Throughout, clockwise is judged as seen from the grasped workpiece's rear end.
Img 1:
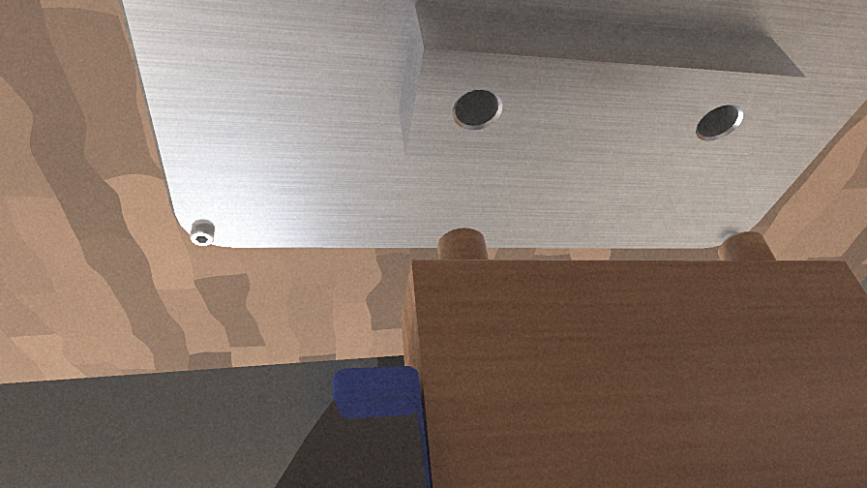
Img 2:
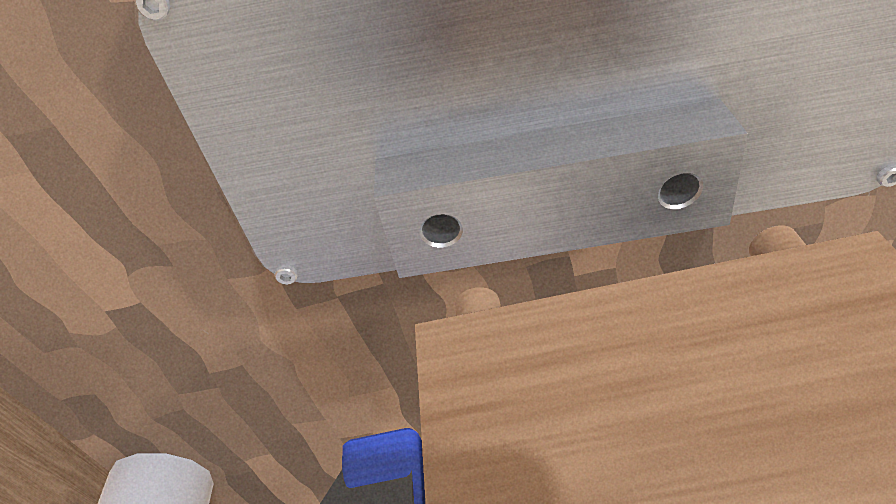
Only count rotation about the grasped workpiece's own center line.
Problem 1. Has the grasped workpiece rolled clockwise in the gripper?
yes

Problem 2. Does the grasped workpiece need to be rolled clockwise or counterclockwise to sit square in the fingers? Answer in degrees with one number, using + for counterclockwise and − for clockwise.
+1.8
